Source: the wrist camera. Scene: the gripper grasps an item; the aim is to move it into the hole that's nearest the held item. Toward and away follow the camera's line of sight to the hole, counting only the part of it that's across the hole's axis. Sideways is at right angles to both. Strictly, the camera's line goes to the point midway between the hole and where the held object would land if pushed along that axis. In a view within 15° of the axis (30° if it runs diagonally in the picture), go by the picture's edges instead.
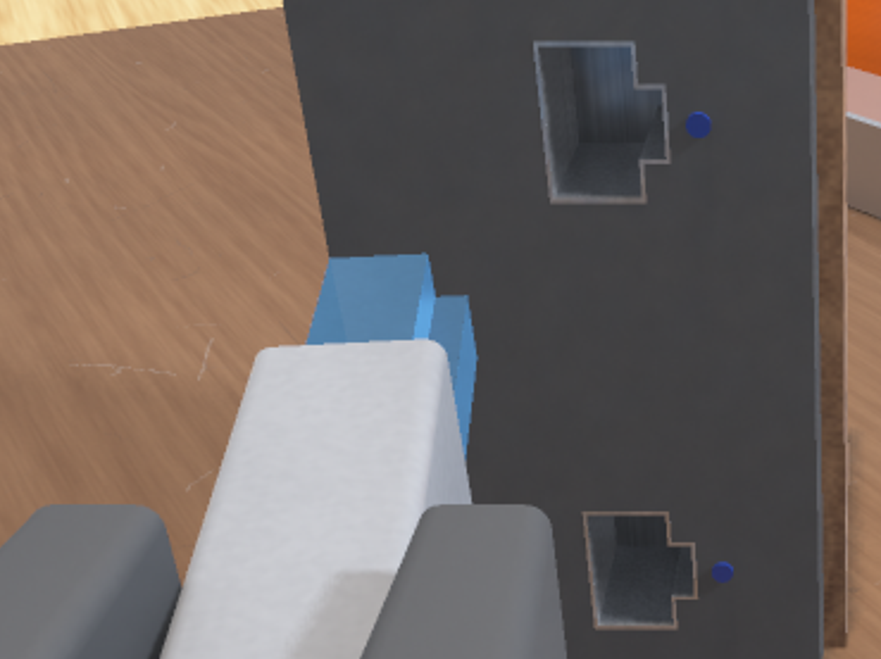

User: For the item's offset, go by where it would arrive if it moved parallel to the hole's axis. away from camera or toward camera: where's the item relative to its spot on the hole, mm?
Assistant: away from camera, 11.9 mm
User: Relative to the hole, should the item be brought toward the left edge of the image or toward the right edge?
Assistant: It should be brought toward the right edge.
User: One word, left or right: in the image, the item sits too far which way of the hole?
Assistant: left
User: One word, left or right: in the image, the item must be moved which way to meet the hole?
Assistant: right
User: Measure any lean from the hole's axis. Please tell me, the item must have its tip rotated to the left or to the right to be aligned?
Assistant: To the right.
